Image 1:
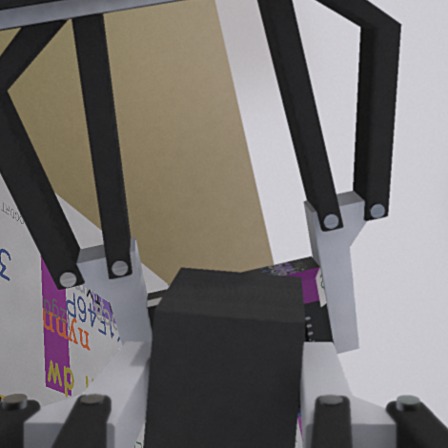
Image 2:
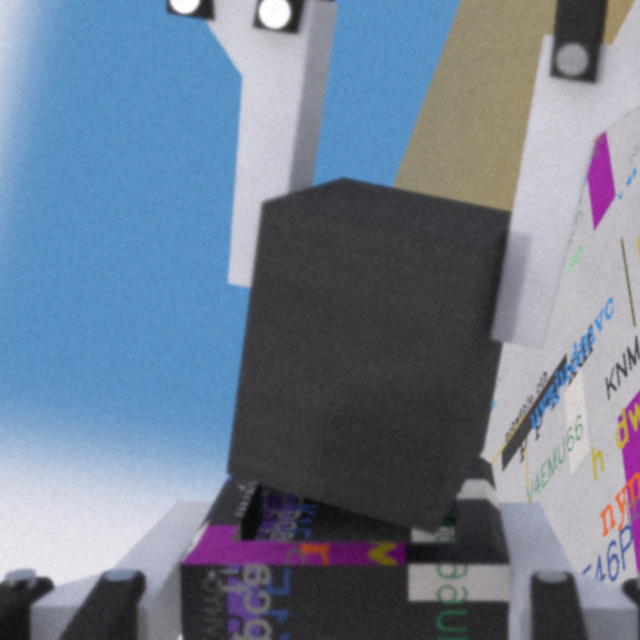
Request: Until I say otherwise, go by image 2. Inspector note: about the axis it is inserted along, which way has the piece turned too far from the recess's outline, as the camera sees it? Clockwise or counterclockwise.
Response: clockwise

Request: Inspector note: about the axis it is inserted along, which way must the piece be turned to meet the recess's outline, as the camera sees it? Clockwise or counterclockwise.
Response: counterclockwise

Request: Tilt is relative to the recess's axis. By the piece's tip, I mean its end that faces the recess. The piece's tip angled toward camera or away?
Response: away

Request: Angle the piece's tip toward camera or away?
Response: toward

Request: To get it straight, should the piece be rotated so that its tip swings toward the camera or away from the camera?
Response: Toward the camera

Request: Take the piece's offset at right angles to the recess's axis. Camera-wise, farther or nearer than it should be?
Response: Nearer

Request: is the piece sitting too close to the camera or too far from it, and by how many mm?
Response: too close to the camera, 14.3 mm

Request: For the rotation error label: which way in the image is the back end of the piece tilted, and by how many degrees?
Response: Right, 9°

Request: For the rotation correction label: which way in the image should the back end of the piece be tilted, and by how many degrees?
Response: Left, 9°

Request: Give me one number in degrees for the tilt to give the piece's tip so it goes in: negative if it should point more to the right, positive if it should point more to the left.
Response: -9°

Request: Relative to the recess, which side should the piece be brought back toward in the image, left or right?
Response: Left

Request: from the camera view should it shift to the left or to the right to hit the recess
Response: to the left

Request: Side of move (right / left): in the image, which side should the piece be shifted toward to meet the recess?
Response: Left

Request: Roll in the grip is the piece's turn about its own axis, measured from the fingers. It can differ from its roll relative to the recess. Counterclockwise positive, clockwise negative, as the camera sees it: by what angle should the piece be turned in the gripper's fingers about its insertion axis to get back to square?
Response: 4°

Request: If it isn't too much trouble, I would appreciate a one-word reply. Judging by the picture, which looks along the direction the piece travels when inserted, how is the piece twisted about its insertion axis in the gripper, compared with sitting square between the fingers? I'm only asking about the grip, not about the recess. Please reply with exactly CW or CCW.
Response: CW
